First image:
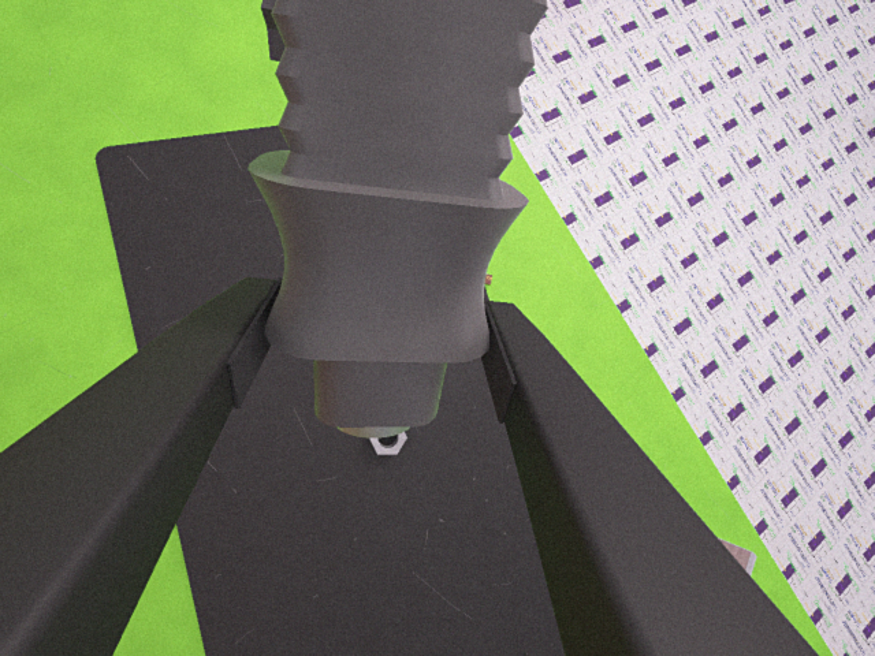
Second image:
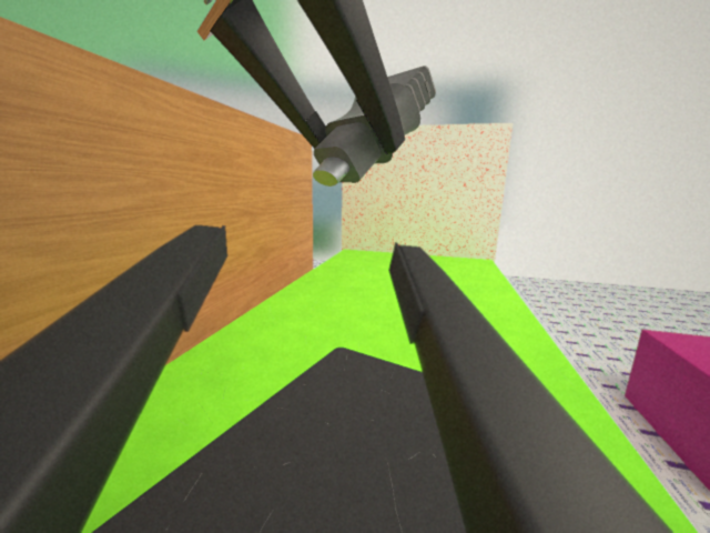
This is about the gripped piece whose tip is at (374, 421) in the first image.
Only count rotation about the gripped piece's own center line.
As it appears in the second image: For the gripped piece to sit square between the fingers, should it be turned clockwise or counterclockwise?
Counterclockwise
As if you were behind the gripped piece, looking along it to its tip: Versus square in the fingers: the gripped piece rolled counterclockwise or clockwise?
Counterclockwise
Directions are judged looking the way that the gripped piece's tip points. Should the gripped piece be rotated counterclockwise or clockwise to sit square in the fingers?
Clockwise
